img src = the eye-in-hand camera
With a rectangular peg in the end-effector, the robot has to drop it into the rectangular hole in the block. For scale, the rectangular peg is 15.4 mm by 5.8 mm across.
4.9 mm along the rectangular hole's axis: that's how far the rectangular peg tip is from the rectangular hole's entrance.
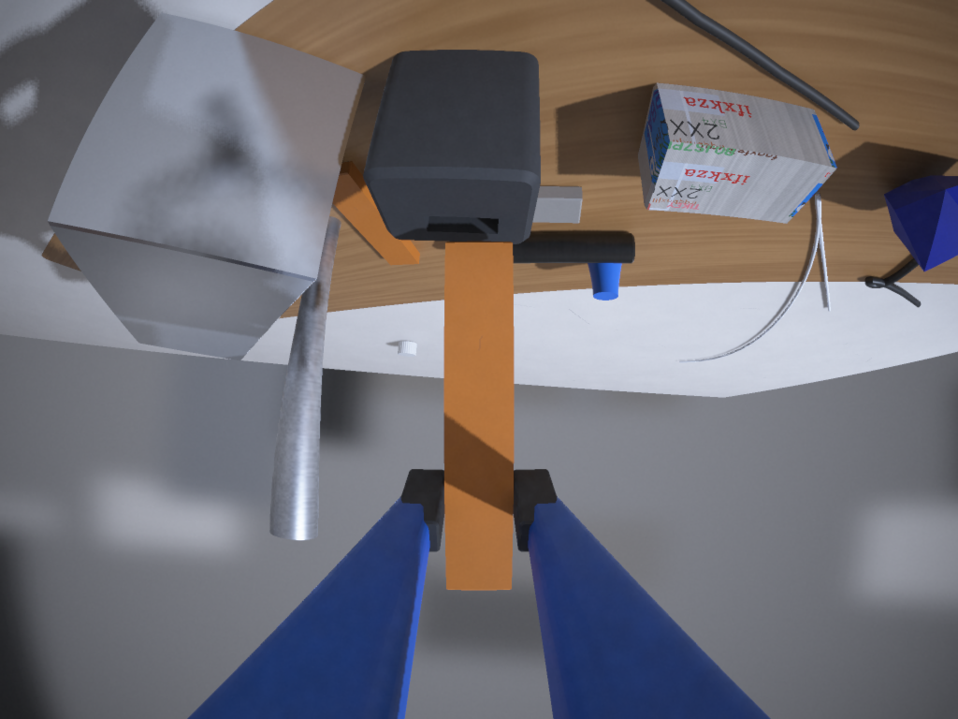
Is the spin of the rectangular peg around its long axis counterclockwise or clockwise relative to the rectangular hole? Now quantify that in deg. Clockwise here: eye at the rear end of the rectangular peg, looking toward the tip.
Clockwise, 1°

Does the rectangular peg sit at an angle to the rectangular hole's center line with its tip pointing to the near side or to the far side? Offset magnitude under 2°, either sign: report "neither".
Near side

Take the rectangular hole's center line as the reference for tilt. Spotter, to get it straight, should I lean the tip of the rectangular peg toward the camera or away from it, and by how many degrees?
Away from the camera, 7°

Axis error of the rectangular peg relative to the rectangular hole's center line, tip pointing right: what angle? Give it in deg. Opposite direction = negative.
-4

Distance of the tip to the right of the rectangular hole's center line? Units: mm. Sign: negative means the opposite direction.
+4.5

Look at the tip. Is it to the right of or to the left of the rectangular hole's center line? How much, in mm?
Right, 4.5 mm
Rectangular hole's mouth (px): (461, 225)
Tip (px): (479, 244)
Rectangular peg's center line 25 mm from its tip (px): (479, 350)
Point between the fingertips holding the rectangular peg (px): (479, 483)
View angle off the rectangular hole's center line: 62°
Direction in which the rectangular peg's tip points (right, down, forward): [0.00, -1.00, 0.06]
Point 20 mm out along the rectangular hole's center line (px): (454, 303)
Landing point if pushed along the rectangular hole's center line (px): (480, 226)
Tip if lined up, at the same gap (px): (459, 243)
